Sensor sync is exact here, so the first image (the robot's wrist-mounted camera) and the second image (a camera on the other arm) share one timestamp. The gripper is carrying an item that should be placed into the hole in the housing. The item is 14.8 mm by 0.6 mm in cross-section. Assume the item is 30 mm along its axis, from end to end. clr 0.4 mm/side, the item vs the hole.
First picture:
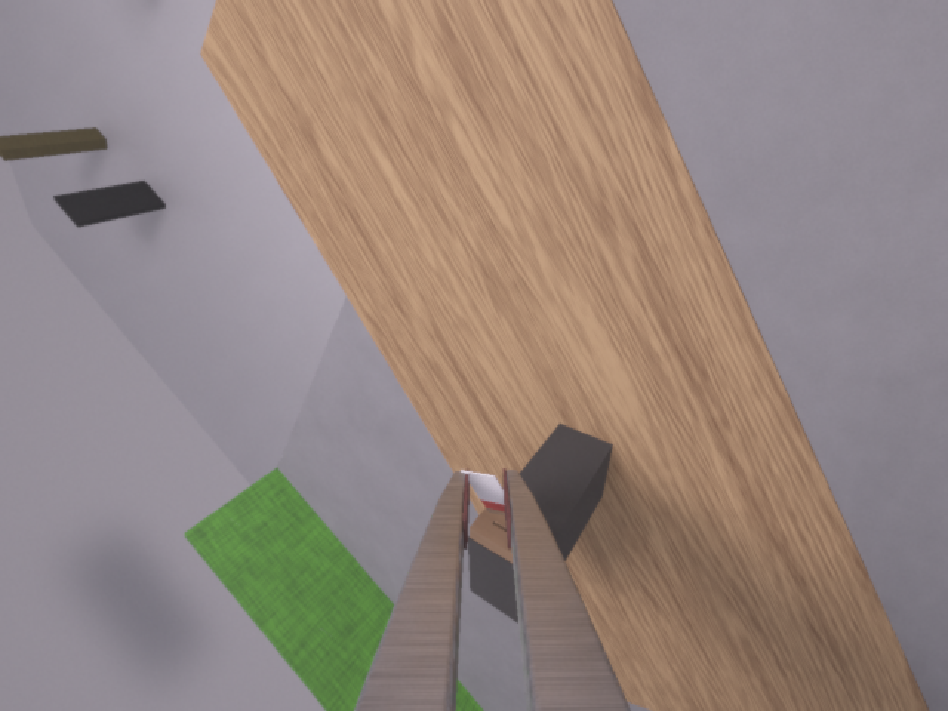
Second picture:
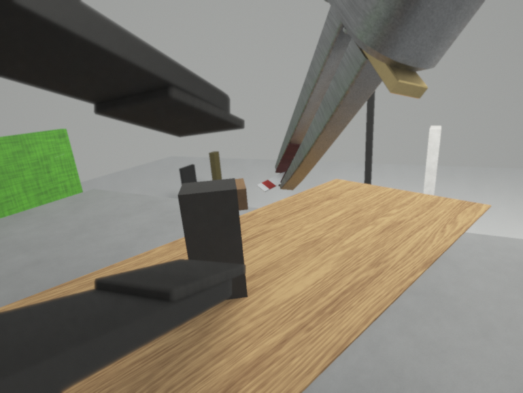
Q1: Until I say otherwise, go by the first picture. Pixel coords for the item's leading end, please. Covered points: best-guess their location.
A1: (505, 515)
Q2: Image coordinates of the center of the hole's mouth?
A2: (509, 531)
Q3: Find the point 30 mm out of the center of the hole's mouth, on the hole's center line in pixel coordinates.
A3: (511, 482)
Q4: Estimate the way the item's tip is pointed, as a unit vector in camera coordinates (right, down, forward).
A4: [0.38, 0.72, 0.58]
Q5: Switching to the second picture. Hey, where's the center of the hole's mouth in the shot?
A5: (245, 193)
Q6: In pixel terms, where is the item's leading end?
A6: (260, 188)
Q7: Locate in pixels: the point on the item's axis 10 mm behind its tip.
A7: (271, 182)
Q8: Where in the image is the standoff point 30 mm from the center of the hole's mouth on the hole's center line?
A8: (284, 189)
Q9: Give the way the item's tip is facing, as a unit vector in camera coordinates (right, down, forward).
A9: [-0.87, 0.45, -0.22]
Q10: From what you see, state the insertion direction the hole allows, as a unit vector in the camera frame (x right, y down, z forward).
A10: [-0.99, 0.11, -0.10]
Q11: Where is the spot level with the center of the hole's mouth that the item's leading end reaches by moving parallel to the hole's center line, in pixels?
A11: (245, 190)
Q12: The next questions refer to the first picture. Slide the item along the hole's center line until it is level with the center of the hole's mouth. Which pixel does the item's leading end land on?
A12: (504, 533)
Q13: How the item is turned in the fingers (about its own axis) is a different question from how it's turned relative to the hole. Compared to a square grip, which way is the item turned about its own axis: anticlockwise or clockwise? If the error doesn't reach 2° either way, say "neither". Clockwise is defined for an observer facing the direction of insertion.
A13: Clockwise
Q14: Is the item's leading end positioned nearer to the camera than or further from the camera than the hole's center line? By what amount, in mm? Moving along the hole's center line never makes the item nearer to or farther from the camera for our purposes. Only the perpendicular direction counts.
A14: 1.3 mm nearer
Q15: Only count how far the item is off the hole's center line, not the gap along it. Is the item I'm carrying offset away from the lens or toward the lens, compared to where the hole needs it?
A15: It's offset toward the lens.
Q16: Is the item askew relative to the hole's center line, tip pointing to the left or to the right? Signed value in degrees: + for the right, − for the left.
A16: 20.5
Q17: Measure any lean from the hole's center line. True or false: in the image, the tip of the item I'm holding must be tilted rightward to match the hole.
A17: False
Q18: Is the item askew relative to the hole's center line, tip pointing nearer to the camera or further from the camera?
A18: Further
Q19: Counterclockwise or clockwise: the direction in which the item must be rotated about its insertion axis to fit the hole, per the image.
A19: clockwise
